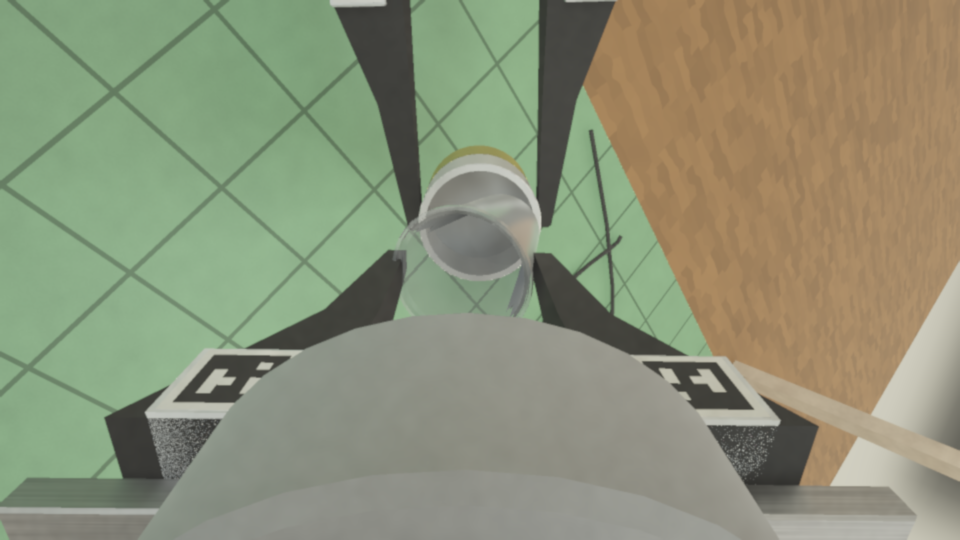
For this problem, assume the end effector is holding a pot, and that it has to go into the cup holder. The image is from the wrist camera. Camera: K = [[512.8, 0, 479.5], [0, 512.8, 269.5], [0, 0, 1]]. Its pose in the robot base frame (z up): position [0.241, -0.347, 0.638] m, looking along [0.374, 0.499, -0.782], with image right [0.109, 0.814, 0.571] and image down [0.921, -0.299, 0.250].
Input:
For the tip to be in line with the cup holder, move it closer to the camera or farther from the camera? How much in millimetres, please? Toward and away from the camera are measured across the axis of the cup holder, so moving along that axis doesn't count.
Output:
1.8 mm closer
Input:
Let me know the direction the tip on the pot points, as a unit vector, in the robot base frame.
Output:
[0.05, 0.78, -0.62]
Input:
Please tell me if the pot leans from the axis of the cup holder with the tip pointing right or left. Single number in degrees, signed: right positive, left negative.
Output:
17.0
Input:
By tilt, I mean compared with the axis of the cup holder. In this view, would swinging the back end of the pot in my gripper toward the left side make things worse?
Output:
Yes
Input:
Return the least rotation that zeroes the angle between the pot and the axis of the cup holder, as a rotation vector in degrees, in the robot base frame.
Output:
[-17, 3, 2]
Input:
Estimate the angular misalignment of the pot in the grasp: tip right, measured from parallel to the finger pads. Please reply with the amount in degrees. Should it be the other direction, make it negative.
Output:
17.3
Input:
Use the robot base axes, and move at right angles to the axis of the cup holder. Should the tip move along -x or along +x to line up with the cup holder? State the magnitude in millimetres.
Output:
1.8 mm -x
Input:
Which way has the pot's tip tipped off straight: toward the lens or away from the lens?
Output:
Away from the lens, by 3.2°.
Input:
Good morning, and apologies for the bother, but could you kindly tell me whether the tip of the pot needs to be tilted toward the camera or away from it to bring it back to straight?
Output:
Toward
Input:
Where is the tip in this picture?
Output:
(502, 231)
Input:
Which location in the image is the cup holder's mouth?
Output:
(479, 225)
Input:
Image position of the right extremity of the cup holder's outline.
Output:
(534, 219)
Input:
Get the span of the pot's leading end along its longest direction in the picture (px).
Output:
75
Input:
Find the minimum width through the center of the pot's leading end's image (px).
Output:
70
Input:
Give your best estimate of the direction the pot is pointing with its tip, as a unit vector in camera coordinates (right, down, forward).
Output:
[0.29, -0.34, 0.90]
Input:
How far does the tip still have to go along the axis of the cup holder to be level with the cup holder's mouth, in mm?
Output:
4.6 mm
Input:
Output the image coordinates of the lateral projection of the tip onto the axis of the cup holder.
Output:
(480, 228)
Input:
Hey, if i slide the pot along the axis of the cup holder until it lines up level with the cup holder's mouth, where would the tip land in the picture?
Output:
(501, 227)
